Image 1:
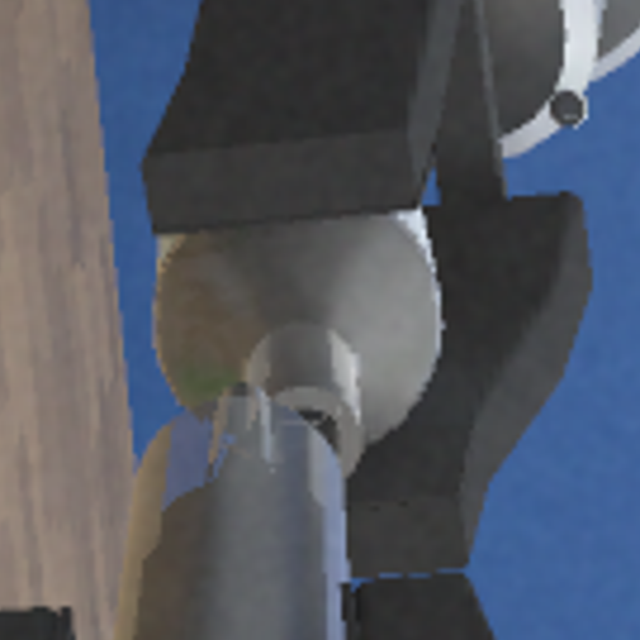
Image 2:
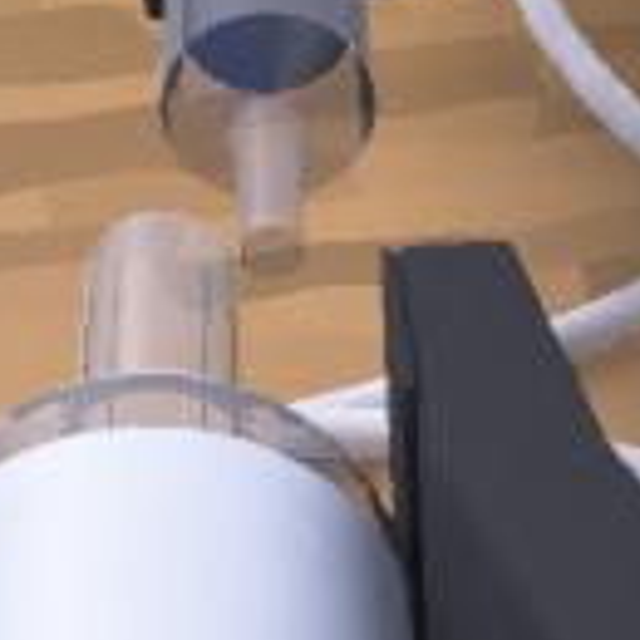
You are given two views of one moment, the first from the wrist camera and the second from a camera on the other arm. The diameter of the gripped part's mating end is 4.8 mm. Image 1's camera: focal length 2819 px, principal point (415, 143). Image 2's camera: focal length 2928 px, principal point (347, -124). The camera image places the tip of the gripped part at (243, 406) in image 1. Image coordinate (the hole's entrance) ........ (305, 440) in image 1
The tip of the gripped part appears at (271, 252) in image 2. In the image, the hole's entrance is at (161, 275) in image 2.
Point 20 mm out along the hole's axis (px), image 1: (312, 542)
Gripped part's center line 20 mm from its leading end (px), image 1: (238, 509)
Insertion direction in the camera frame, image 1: [-0.06, -0.26, 0.96]
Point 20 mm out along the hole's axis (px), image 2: (167, 98)
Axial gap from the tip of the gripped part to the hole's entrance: 8 mm
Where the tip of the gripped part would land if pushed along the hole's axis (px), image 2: (273, 325)
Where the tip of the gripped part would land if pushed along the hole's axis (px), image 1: (243, 372)
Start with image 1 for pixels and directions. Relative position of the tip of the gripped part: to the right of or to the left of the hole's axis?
Left
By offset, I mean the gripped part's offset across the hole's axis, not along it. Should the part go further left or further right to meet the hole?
right
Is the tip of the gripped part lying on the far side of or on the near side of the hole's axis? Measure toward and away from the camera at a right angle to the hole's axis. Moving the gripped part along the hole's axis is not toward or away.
Near side
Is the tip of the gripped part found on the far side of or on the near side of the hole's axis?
Near side
